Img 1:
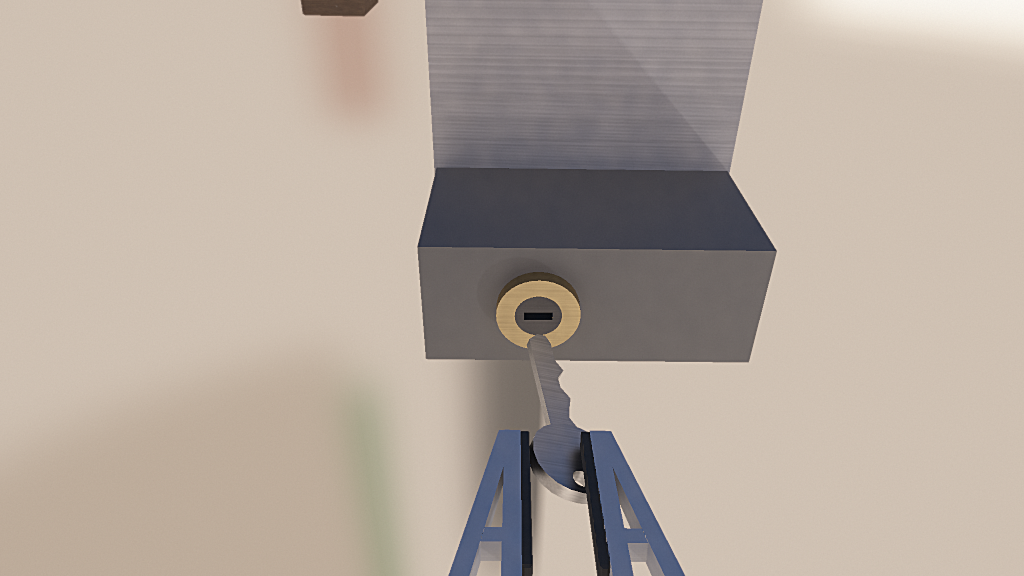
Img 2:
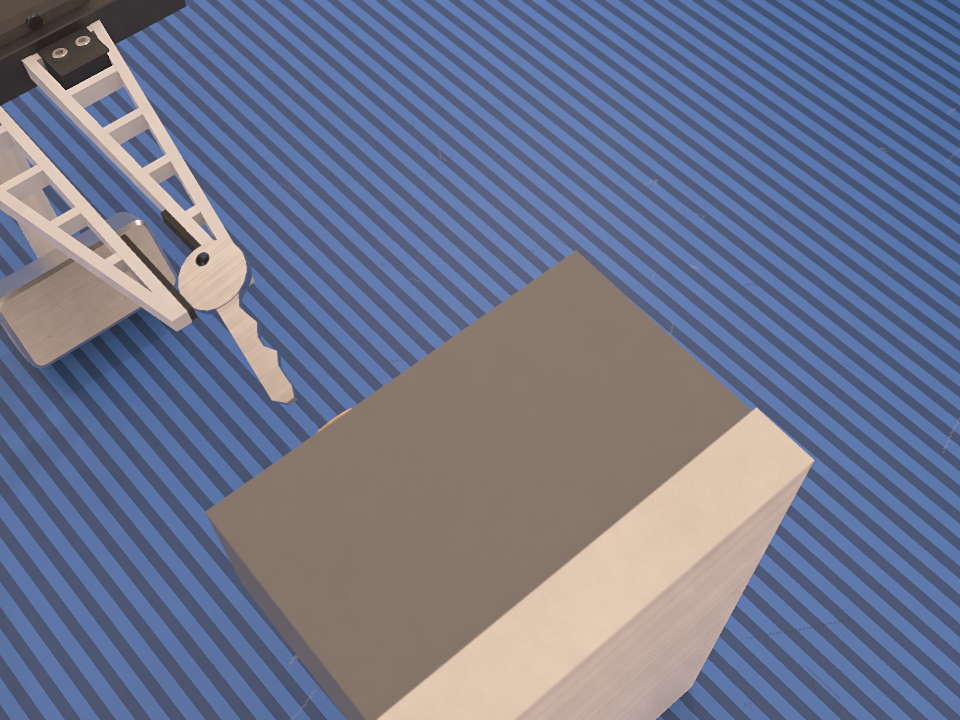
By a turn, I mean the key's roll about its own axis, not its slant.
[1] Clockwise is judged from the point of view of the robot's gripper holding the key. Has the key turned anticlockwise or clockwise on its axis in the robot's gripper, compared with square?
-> Clockwise
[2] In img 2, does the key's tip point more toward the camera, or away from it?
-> Toward
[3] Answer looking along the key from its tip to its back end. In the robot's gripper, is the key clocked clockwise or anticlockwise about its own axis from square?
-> Anticlockwise
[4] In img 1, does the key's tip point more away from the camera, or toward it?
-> Away
